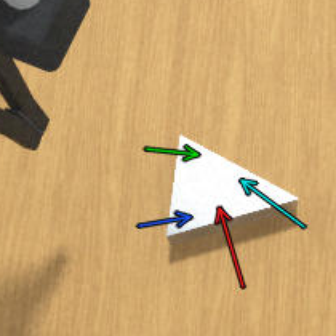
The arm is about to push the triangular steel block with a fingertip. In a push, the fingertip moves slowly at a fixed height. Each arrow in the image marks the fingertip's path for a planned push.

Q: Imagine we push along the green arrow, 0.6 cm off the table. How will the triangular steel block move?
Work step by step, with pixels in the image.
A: The push goes from [146, 148] to [197, 154].
In the image, it goes mostly right.
The center of mass is at [216, 195].
The push's line passes above the center of mass.
Pushing right, above the center of mass, turns it clockwise.
Answer: It slides, and turns clockwise by about 15° (seen from above).
